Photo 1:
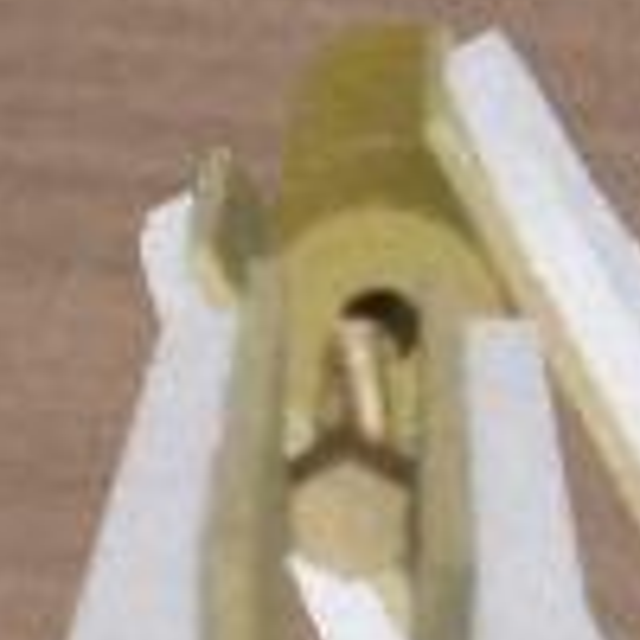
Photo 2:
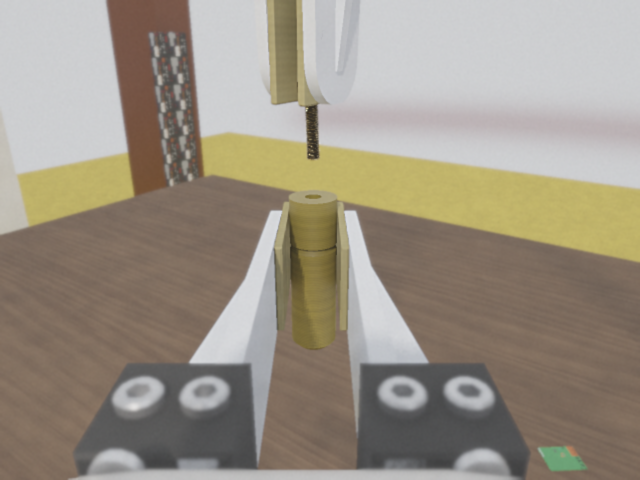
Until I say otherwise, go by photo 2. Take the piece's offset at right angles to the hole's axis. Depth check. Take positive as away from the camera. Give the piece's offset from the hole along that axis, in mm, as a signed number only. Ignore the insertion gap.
+2.4
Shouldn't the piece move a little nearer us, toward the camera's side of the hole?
Yes
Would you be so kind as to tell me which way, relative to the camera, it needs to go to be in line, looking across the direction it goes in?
Toward the camera
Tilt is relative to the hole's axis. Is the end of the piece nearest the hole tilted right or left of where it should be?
right
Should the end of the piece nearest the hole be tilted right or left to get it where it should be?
left
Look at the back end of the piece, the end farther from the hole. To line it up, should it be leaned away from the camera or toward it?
Away
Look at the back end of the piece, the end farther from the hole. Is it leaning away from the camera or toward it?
Toward it
